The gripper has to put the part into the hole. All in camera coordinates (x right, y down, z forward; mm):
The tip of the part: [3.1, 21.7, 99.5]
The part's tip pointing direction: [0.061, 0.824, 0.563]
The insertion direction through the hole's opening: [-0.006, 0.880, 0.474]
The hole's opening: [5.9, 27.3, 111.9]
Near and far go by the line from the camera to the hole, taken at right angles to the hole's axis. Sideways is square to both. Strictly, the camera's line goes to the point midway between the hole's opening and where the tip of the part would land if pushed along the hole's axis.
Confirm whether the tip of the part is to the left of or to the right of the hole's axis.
left
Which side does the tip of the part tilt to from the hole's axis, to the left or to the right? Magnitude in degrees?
right, 4°
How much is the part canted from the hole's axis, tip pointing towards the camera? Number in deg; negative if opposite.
-6
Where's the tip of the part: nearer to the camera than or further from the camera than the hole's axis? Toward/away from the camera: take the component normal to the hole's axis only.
nearer
